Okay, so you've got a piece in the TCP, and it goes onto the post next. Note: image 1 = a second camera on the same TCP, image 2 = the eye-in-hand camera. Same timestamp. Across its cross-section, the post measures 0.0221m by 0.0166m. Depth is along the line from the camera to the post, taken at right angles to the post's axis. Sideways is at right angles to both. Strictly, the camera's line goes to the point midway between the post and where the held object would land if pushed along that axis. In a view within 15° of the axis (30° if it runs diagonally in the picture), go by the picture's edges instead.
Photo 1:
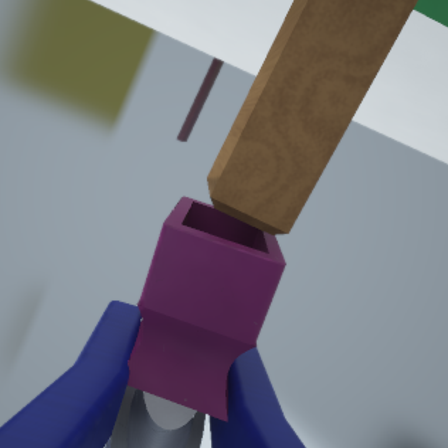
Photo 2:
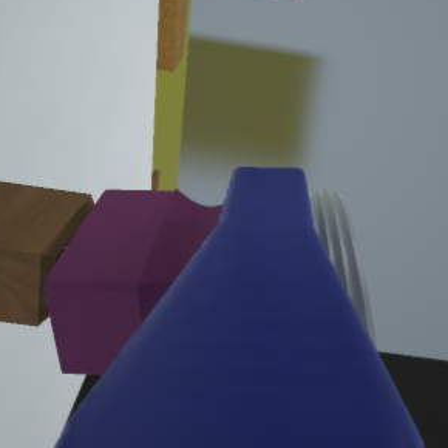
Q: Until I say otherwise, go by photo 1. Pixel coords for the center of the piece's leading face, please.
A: (225, 224)
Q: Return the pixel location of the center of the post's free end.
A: (238, 210)
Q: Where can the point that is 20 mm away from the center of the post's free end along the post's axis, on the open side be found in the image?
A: (198, 287)
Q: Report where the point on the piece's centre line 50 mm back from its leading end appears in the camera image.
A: (159, 417)
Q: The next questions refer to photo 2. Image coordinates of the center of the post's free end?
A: (76, 255)
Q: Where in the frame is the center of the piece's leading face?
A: (86, 271)
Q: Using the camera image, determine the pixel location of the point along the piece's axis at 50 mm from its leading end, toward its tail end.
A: (321, 276)
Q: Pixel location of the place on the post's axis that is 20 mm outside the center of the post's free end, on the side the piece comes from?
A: (168, 268)
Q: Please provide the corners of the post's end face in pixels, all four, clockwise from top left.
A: (95, 207), (92, 253), (54, 311), (56, 257)
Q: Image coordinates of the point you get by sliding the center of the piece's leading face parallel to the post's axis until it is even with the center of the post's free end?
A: (70, 269)
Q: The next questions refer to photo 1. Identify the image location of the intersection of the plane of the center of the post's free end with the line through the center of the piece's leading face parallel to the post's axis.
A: (233, 210)
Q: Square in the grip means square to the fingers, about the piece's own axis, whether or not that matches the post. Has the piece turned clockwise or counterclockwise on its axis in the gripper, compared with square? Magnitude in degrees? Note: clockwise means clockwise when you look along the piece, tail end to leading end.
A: counterclockwise, 7 deg
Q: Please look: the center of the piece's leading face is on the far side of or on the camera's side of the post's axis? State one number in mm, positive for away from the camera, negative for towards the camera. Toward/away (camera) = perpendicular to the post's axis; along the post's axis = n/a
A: -2.9
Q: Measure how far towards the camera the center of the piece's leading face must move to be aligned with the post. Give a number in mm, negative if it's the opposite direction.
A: -2.9
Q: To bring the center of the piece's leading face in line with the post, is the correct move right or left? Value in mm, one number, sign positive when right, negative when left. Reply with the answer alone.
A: 1.0
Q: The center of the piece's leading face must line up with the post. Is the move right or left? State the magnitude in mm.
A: right, 1.0 mm
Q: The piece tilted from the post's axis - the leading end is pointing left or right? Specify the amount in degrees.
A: left, 8 deg
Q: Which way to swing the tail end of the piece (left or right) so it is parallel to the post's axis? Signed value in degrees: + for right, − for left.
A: -8
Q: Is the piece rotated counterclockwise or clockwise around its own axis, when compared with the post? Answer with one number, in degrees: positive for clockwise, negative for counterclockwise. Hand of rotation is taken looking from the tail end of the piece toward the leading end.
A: -6
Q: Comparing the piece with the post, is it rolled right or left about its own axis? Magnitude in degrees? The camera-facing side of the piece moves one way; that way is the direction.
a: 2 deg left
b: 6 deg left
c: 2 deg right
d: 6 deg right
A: b
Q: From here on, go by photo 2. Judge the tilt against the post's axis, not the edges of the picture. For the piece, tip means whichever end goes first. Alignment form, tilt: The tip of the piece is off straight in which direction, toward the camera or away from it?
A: The tip is off straight by 5° away from the camera.
